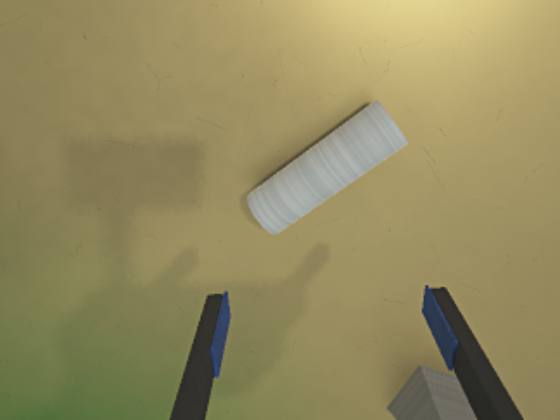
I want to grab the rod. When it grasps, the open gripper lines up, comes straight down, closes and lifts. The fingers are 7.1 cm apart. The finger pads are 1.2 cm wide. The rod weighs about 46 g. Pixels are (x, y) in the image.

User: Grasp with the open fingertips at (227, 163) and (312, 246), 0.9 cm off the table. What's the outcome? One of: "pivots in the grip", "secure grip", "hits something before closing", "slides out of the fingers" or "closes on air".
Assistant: secure grip
